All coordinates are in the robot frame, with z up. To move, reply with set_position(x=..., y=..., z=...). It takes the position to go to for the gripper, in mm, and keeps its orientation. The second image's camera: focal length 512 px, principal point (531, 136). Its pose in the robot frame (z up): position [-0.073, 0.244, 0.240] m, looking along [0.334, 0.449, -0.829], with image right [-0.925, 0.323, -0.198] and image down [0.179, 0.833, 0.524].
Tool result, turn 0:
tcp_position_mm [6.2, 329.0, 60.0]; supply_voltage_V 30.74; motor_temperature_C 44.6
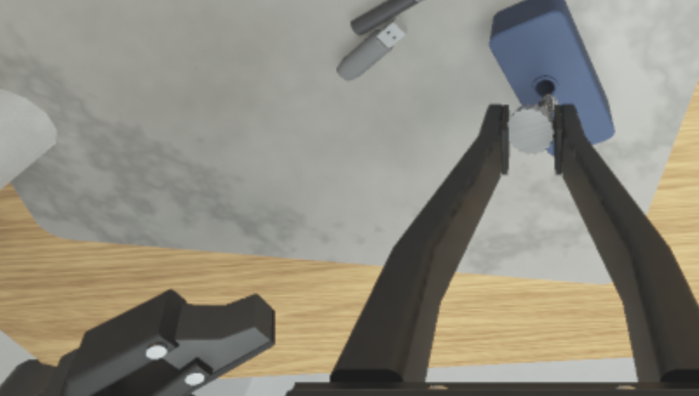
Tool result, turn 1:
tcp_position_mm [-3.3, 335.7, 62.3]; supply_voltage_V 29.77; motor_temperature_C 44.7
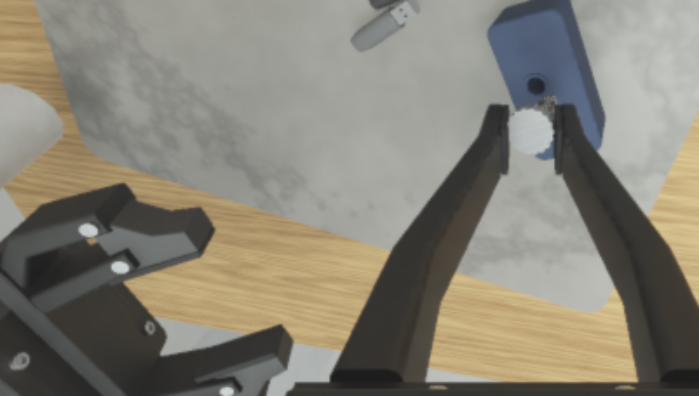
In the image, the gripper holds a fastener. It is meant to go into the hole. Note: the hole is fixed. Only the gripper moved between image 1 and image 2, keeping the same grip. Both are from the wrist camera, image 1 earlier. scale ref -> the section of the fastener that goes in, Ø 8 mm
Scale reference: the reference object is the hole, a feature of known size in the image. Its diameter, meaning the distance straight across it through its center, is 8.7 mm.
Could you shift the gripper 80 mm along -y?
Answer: set_position(x=-3.3, y=255.7, z=62.3)

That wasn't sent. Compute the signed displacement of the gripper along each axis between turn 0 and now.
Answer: [-9.5, 6.7, 2.3]
